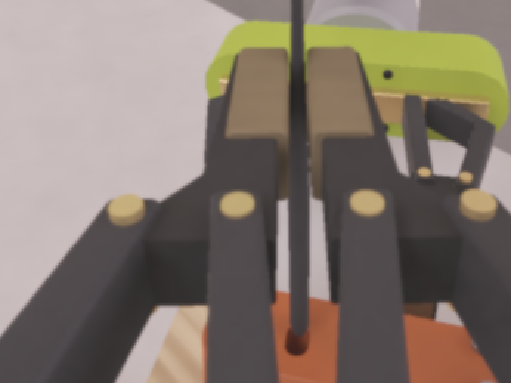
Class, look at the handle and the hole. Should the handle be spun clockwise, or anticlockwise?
clockwise
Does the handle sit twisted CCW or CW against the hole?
It sits twisted 11° CCW.
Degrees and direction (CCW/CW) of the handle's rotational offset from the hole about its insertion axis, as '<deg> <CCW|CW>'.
11 CCW
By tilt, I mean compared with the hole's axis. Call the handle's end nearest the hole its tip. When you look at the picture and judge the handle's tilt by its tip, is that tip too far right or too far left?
The tip is too far right.
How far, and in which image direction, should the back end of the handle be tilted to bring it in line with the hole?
3° to the right
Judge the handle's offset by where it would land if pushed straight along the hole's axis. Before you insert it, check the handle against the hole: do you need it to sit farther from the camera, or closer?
Closer
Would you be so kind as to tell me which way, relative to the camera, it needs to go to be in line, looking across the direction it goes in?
Toward the camera
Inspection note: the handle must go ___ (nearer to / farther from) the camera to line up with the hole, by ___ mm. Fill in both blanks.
Nearer to, 3.4 mm
